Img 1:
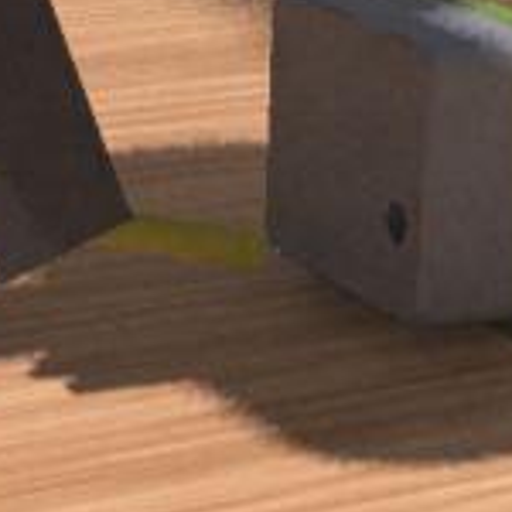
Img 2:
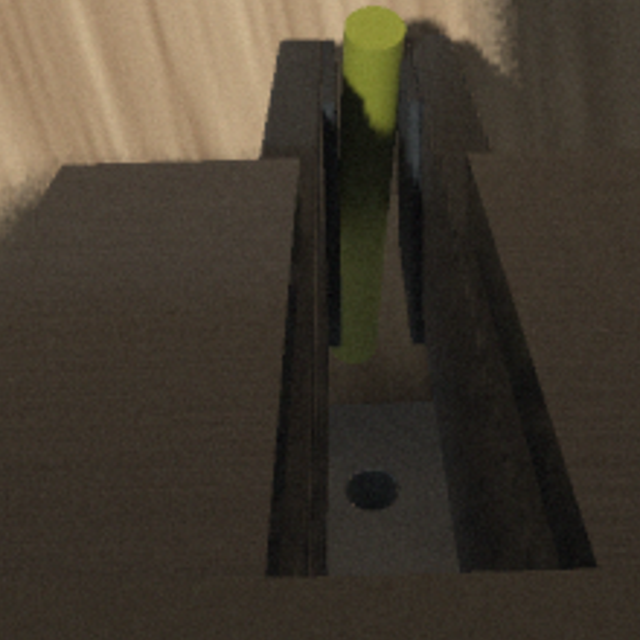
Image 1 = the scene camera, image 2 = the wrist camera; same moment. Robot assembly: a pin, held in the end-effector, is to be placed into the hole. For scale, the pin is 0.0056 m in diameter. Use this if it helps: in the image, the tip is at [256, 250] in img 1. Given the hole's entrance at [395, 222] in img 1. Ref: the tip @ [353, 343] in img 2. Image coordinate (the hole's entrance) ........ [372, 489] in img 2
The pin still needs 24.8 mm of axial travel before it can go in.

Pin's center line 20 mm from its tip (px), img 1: [136, 231]
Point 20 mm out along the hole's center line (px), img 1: [279, 233]
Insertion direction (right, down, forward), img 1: [0.87, -0.10, 0.47]
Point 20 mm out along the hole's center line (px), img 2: [370, 381]
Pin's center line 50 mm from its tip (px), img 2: [373, 53]
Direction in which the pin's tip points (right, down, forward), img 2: [-0.03, 0.61, 0.79]
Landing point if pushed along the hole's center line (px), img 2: [356, 479]
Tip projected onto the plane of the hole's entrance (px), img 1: [400, 236]
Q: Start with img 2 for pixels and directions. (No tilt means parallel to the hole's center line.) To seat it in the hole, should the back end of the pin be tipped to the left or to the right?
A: left
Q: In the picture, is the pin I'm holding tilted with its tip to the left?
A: Yes
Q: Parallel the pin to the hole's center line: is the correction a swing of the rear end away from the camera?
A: Yes
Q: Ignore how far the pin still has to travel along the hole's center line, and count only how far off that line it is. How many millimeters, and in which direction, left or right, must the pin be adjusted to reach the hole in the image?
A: 2.0 mm, right
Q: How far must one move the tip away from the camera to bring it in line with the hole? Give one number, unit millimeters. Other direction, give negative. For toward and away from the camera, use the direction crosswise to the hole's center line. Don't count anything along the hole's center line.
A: -1.6
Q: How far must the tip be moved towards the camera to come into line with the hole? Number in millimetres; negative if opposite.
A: 1.6
